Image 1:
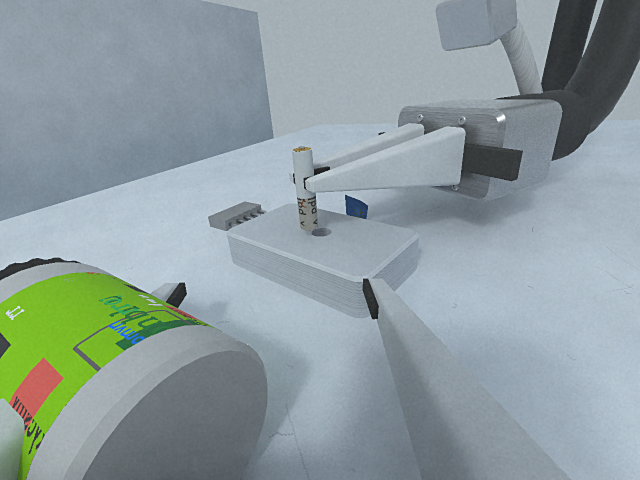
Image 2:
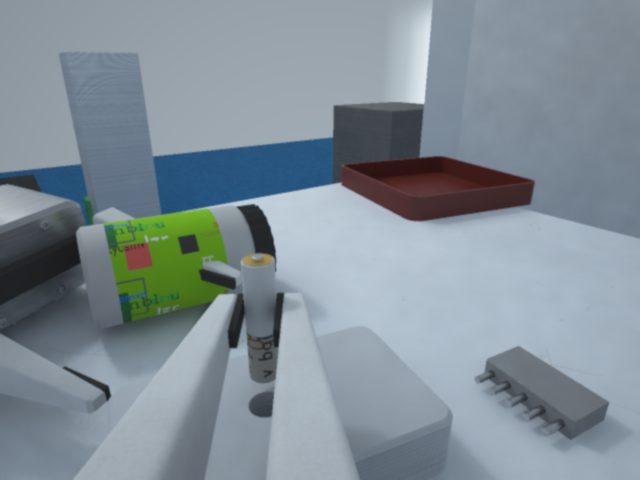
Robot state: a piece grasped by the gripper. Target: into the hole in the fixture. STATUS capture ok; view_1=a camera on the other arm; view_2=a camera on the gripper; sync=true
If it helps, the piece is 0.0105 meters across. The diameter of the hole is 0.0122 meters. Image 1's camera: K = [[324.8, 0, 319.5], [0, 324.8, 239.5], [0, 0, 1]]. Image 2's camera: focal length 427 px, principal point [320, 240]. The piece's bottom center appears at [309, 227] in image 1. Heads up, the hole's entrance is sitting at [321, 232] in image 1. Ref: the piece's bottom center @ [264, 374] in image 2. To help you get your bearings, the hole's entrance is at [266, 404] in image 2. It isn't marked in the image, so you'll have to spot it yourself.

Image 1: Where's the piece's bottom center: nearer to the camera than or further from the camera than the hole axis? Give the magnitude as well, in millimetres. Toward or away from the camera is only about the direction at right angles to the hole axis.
nearer, 4.5 mm
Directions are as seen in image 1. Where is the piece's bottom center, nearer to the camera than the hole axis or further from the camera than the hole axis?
nearer
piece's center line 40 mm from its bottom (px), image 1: [302, 156]
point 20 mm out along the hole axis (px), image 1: [318, 200]
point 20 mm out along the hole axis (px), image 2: [263, 354]
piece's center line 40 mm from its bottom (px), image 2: [258, 271]
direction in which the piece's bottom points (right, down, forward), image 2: [0.00, 0.93, 0.37]
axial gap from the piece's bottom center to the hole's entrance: 5.9 mm
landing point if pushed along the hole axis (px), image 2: [265, 387]
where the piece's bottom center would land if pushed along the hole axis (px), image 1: [310, 236]
